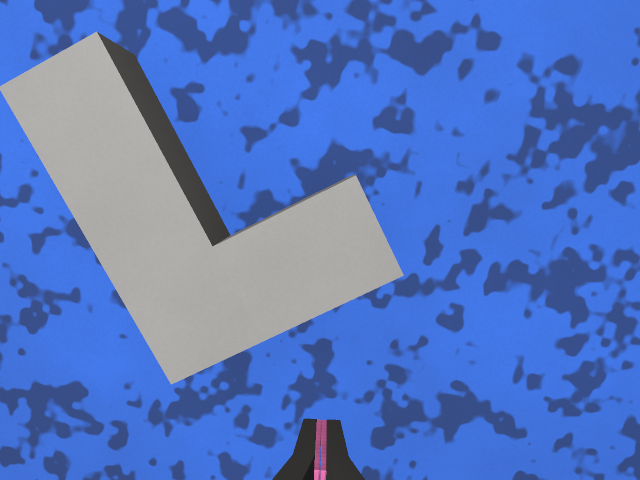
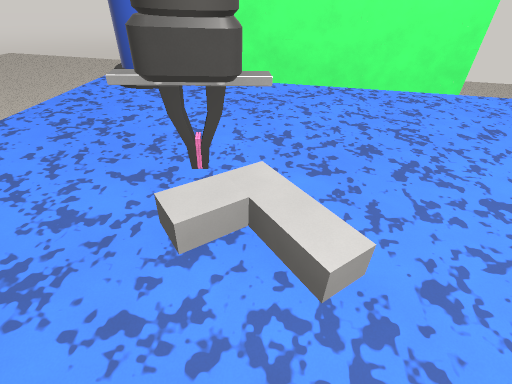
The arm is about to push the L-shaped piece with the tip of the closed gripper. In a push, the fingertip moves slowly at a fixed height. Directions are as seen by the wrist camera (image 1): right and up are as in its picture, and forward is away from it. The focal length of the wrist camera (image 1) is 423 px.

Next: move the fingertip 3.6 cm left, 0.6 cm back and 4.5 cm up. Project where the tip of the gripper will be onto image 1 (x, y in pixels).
(202, 296)

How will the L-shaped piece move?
It slides, and turns clockwise by about 20° (seen from above).
